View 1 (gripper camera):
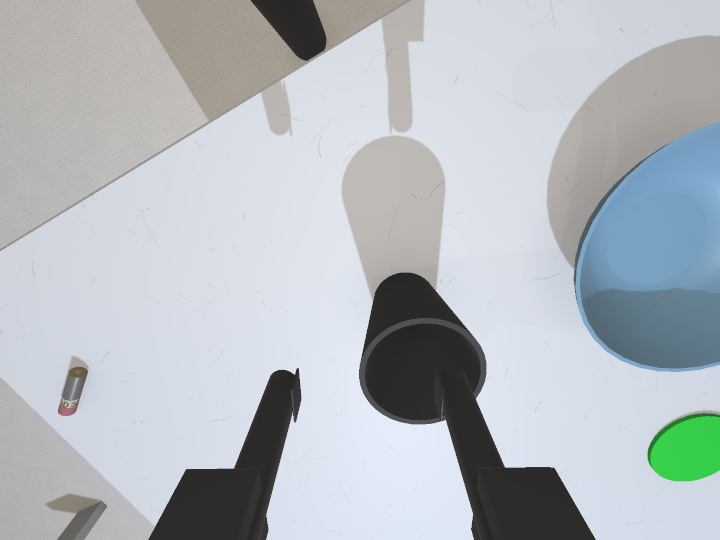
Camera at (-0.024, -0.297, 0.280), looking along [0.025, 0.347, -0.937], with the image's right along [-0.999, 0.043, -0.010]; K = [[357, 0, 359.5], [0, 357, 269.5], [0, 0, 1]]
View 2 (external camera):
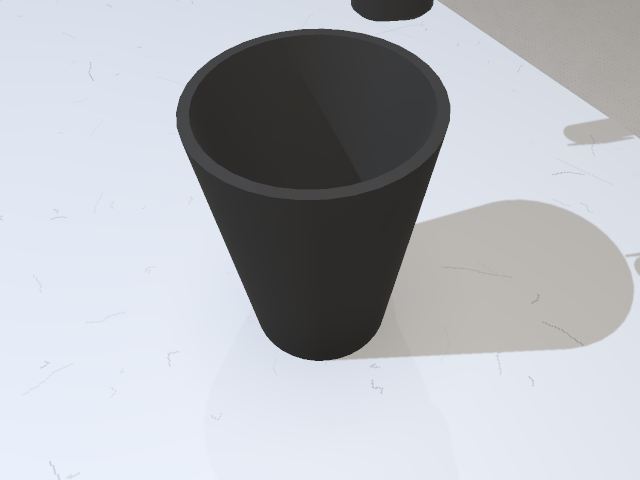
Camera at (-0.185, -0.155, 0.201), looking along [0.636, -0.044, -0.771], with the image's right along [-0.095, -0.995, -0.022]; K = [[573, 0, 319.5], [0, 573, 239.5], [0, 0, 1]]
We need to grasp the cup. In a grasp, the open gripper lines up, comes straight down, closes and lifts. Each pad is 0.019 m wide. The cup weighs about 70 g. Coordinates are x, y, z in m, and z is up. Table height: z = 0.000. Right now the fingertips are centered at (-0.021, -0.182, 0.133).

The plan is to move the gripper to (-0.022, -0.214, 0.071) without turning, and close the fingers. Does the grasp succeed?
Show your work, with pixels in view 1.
Open fingertips: (312, 278) and (418, 276)
Their height above the table: 0.071 m
Way in: clear.
Between the pads: nothing. They close 0.003 m to the side of it.
Answer: No.

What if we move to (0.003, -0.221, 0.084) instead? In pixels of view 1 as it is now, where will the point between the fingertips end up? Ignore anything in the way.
(323, 276)

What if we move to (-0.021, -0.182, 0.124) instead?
(367, 371)

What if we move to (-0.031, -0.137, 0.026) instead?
(379, 344)

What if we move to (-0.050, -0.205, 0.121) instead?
(423, 329)

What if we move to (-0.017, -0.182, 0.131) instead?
(359, 380)

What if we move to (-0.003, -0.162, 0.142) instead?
(331, 428)

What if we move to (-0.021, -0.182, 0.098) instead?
(366, 344)

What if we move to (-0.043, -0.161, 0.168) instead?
(420, 477)
